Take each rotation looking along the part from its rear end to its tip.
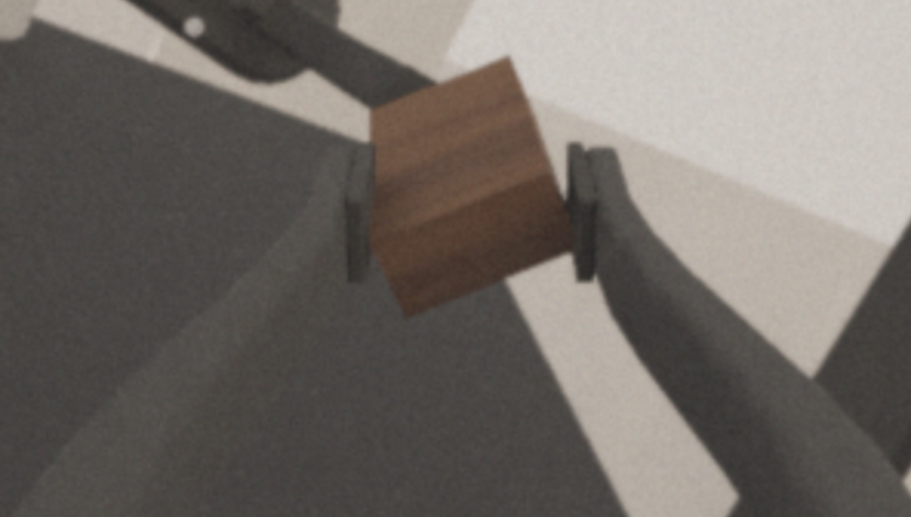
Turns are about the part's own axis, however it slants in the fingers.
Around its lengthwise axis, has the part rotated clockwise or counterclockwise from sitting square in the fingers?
Counterclockwise
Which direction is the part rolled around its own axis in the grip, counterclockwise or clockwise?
Counterclockwise
